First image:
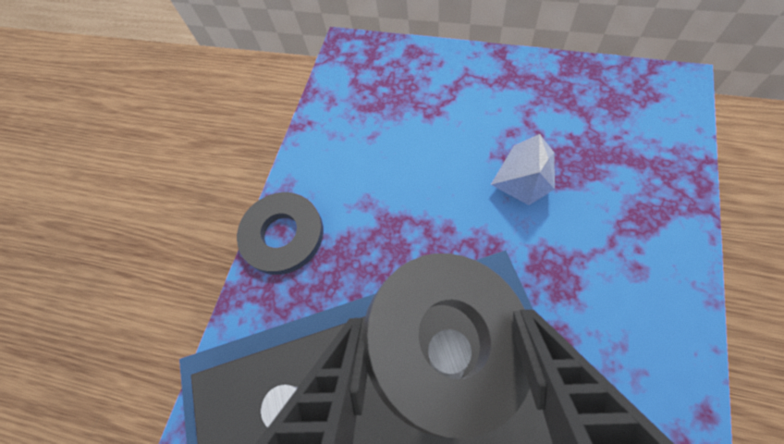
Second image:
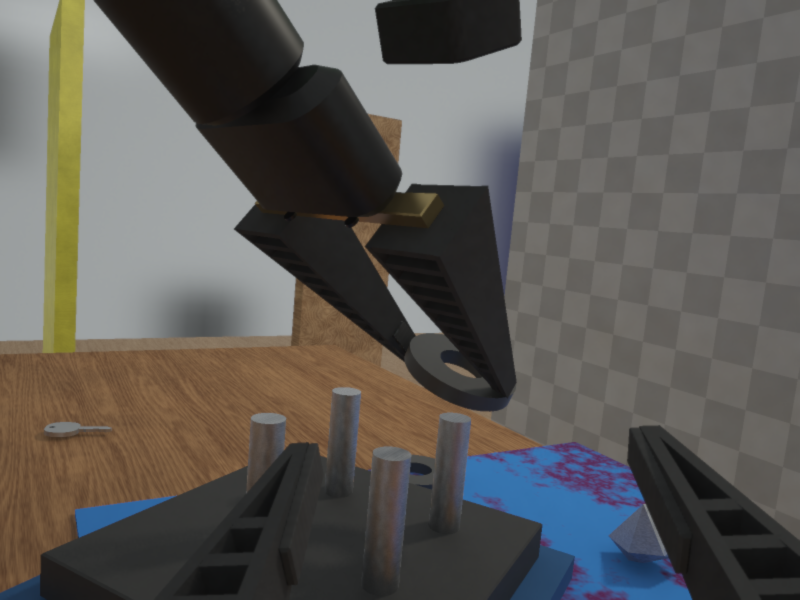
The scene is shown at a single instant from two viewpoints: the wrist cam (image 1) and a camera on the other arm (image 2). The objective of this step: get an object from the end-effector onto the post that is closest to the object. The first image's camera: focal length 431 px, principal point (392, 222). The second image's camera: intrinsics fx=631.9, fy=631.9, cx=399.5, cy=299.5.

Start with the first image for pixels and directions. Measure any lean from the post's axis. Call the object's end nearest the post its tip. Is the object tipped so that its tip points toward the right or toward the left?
Its tip points toward the left.

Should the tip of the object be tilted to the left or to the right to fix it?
The tip should be tilted to the right.
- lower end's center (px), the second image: (457, 376)
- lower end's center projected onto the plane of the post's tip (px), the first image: (445, 350)
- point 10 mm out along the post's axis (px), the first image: (450, 346)
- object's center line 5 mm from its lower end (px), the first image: (452, 339)
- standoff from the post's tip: 18.7 mm
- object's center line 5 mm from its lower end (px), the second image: (461, 367)
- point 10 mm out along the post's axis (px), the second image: (457, 396)

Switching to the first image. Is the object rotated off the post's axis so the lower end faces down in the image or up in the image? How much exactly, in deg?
0 degrees
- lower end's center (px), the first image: (445, 341)
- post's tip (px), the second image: (455, 417)
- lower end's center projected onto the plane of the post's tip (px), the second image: (453, 416)

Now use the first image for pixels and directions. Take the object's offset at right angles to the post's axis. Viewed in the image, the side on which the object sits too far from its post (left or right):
Left

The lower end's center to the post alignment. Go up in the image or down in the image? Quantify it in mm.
down, 0.2 mm
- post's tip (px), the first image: (449, 351)

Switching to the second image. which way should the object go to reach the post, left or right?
right

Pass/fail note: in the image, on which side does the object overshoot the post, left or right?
Left
